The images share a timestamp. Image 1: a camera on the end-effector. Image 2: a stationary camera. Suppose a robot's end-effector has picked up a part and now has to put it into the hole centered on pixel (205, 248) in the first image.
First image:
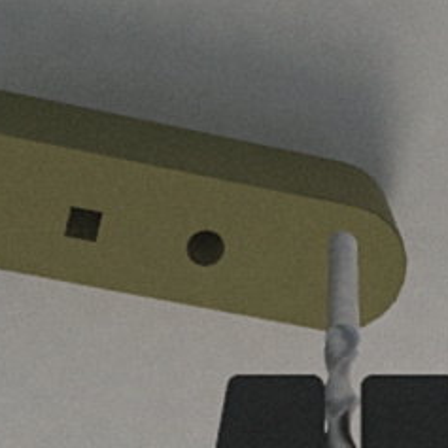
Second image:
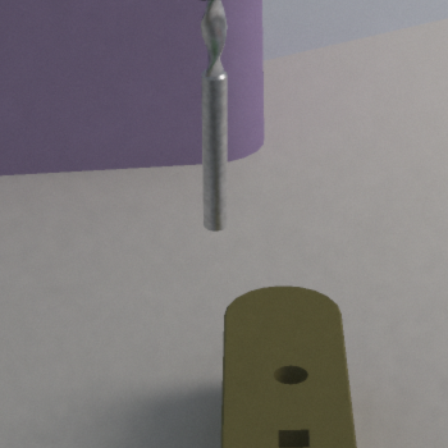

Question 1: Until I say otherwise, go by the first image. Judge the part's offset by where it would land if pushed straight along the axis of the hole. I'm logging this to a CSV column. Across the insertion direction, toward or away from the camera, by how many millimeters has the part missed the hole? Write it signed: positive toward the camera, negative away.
6
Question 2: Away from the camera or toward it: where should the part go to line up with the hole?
Away from it
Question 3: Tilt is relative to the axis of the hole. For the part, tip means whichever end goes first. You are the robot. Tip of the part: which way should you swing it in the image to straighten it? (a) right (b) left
b
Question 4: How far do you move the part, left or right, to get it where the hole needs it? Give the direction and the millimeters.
18 mm left
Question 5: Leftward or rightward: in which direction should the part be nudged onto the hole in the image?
Leftward
